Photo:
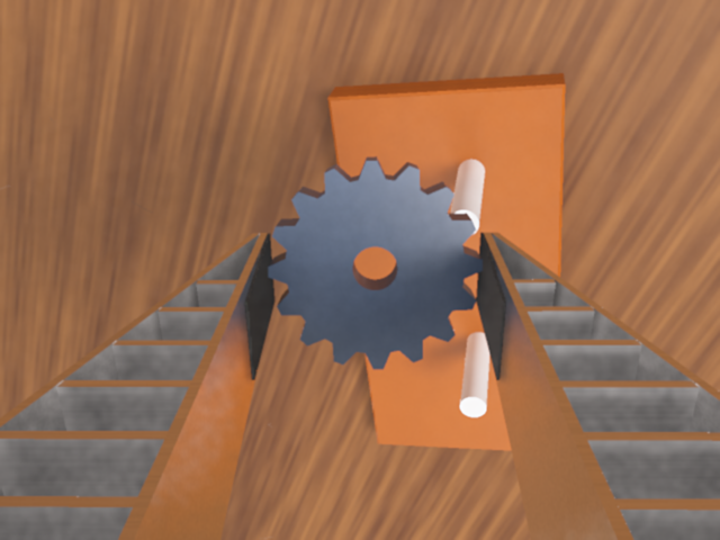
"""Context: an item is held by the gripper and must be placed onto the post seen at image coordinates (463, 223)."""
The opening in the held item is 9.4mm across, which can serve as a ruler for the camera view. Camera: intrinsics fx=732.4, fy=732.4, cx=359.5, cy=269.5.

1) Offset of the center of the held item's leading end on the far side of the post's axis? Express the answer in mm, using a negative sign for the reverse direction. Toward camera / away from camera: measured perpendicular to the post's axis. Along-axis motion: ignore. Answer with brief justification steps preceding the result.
Leading end at x=375, y=258, post at x=463, y=223
Gap along the axis ≈ 60.2 mm
Pushed straight on, it lands at x=410, y=153
Its miss has a component of 57.5 px nearer to the camera
Scale that way ≈ 3.06 px/mm
Offset = 57.5 / 3.06 = 18.8 mm
=> -18.8
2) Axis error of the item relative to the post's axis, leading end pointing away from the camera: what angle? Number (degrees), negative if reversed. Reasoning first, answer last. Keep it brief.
If it were straight, the item would be seen about 32° from end-on
It's seen about 13° from end-on
Its back end leans 32 - 13 = 19° nearer to the camera, so its leading end points further from the camera
=> 19
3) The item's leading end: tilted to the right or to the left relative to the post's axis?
Left
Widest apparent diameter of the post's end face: 30 px
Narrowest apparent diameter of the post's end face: 26 px
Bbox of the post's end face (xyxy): [448, 210, 478, 236]
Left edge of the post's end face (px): x=449, y=220
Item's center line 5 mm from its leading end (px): x=375, y=264
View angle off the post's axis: 28°
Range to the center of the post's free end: 22.4 cm
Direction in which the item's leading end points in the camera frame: [0.02, -0.24, 0.97]
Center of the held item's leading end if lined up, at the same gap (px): x=445, y=344
